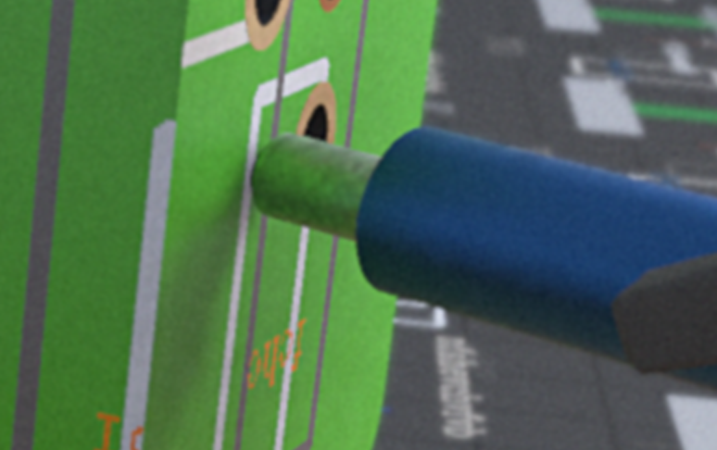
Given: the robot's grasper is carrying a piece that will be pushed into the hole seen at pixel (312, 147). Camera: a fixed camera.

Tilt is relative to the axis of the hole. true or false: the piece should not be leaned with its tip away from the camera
true
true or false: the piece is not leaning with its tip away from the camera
false
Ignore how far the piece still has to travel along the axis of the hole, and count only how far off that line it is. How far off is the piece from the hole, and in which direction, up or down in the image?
2.1 mm down
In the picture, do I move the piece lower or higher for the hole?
Move it higher in the picture.
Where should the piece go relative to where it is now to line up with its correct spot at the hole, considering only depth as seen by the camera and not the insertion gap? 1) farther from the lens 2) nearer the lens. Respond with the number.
1
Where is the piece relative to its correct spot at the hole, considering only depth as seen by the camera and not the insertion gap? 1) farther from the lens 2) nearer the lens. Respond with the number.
2
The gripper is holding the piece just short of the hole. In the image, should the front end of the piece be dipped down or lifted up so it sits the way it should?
down
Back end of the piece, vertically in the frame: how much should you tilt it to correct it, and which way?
4°, up
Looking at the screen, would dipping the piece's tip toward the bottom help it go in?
Yes
